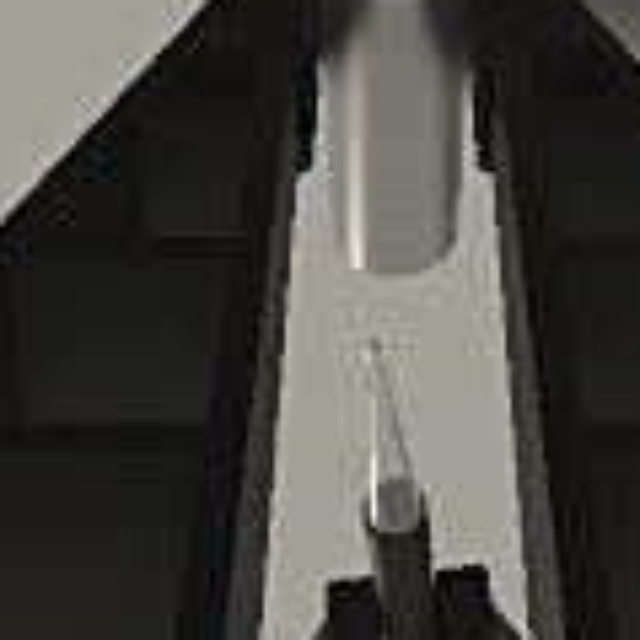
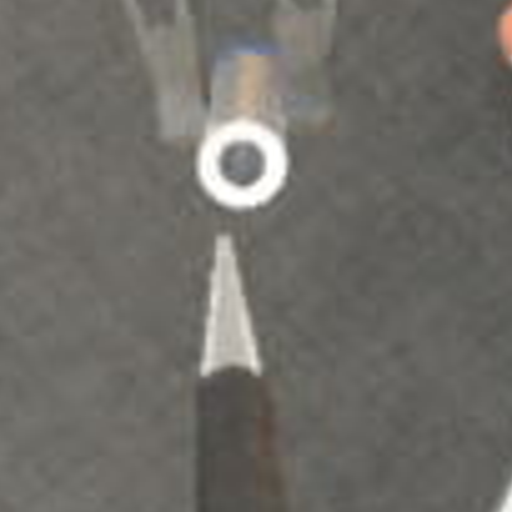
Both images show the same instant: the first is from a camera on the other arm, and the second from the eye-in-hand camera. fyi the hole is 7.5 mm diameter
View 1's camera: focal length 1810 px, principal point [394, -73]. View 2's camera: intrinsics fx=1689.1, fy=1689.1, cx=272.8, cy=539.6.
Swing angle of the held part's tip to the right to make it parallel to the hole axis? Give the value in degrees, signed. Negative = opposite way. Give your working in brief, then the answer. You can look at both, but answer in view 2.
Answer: Tip at [223, 239]
50 mm back along its center line: [234, 415]
If it were straight, that would be at [208, 395]
The difference has a component of 27.3 px to the right
At about 9.89 px/mm, that's 27.3 / 9.89 = 2.8 mm
Its rear end leans asin(2.8 / 50) = 3° that way, so its tip points to the left
=> 3
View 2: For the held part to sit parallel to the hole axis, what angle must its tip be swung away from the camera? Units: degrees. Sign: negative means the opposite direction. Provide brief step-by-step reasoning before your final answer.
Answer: If it were straight, the held part would be seen about 18° from end-on
It's seen about 21° from end-on
Its rear end leans 21 - 18 = 3° further from the camera, so its tip points nearer to the camera
=> 3
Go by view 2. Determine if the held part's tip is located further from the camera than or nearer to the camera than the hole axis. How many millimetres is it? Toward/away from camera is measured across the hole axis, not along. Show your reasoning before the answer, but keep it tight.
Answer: View 2: tip at [223, 239], hole at [242, 164]
View 1: tip at [374, 345], hole at [394, 220]
Let g be the gap along the axis, d the offset away from view 2's camera, and s the offset to the right in view 2
s ≈ -1.7 mm
In view 2 it looks 9.5 mm out along the axis: 0.27 g + 0.96 d + 0.01 s = 9.5
In view 1 it looks 12.5 mm out along the axis: 0.52 g - 0.84 d - 0.17 s = 12.5
Solving: g = 27.2 mm, d = 2.3 mm
=> further, 2.3 mm
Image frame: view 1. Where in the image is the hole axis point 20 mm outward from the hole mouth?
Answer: [394, 329]
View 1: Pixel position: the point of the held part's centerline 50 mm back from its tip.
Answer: [396, 521]
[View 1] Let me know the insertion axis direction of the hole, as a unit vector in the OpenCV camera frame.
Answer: [0.00, -0.65, -0.76]
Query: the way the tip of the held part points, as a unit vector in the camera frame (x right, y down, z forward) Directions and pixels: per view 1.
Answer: [-0.05, -0.61, -0.79]
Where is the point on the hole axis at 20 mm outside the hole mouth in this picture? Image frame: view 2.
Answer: [239, 206]
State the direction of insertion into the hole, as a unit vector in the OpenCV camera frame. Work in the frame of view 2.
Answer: [0.00, -0.47, 0.88]
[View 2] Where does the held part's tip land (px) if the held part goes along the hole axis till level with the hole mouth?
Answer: [228, 179]
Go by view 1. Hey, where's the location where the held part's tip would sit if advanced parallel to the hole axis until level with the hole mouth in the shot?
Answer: [371, 201]
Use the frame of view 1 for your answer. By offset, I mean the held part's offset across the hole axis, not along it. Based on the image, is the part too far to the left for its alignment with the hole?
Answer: Yes
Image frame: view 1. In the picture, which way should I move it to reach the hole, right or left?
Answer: right
